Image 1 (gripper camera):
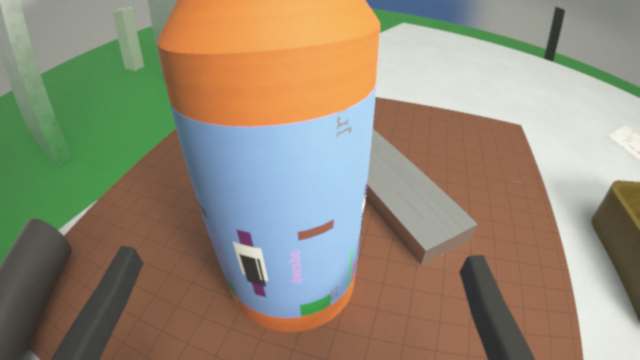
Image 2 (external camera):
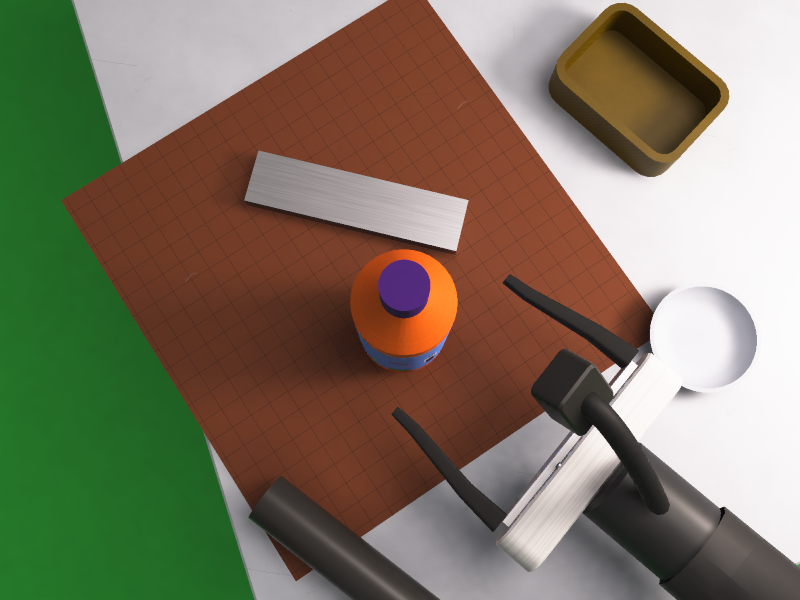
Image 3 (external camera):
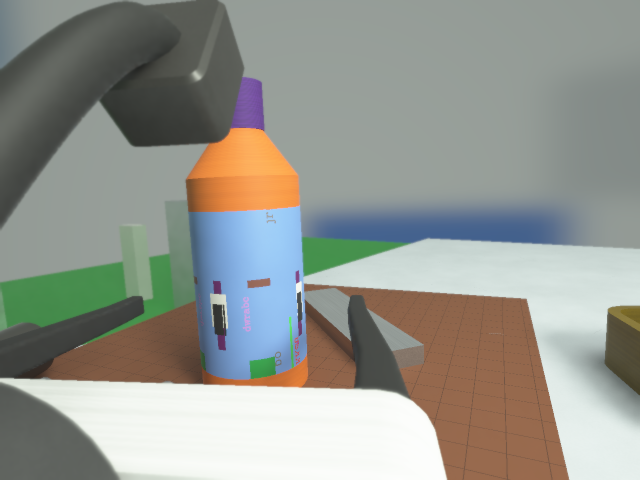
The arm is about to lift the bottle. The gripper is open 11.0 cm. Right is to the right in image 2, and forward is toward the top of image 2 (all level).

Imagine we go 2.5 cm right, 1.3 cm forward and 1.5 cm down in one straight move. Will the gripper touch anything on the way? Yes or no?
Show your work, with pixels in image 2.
Path of the gripper's tip: (451, 343) to (486, 327)
Height above the table: 5.7 cm to 4.2 cm
Nothing is in the way.
Answer: No
